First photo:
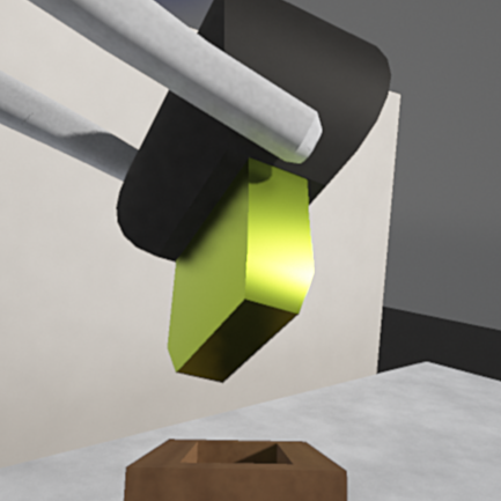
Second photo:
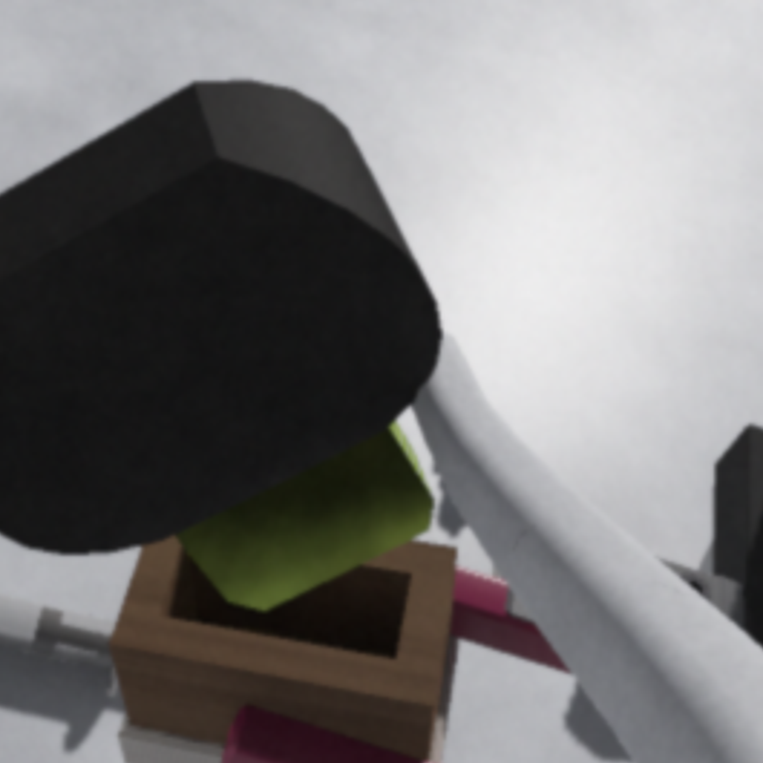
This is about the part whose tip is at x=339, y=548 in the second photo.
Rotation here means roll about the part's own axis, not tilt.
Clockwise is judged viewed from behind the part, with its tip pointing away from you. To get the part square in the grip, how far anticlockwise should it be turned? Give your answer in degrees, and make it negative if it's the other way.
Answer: -9
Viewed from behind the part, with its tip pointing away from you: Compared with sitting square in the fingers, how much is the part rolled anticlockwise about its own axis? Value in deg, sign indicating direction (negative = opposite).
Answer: 9
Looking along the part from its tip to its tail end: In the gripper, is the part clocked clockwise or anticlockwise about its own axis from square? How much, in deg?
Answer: clockwise, 9°
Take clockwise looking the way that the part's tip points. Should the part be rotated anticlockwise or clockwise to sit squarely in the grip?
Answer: clockwise
